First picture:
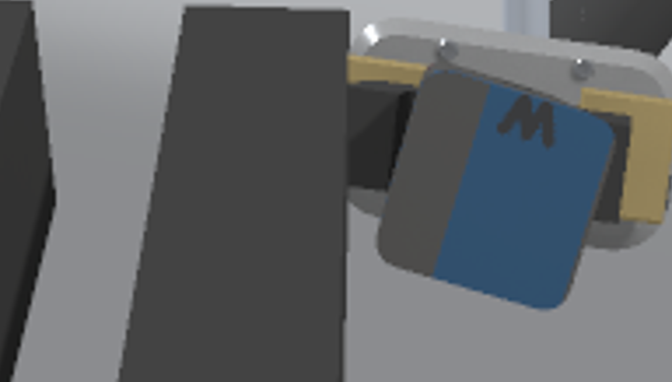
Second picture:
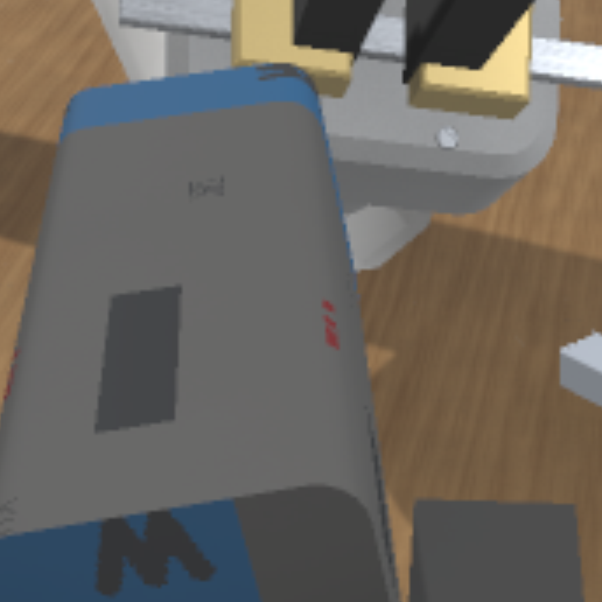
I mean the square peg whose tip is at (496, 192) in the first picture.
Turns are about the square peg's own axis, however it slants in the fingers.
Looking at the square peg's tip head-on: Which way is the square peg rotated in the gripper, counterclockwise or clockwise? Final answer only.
clockwise
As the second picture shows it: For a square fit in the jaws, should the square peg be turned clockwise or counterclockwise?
clockwise
